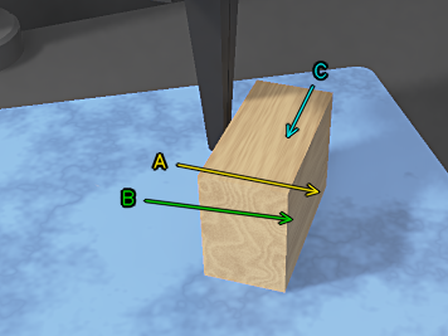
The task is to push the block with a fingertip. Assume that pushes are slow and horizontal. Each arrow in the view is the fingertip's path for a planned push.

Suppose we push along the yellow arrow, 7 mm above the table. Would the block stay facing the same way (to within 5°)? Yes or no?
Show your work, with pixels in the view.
The push goes from (178, 164) to (317, 191).
In the view, it goes mostly right.
The center of mass is at (270, 181). Projected to the push's height, it's at (269, 218).
The push's line passes above the center of mass.
Pushing right, above the center of mass, turns it clockwise.
Answer: No
